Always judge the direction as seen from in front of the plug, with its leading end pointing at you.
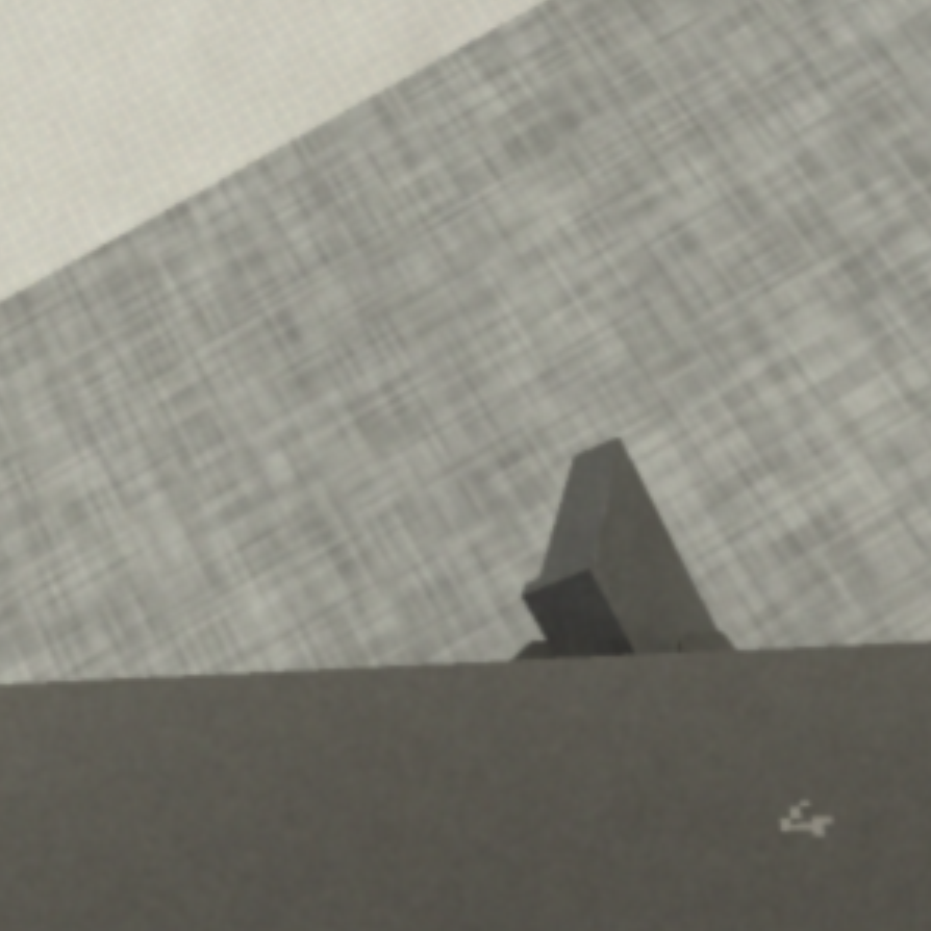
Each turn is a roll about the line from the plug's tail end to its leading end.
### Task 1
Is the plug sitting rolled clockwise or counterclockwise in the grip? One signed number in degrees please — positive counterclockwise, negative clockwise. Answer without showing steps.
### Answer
-21
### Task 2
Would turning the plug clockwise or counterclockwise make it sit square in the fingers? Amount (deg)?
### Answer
21° counterclockwise
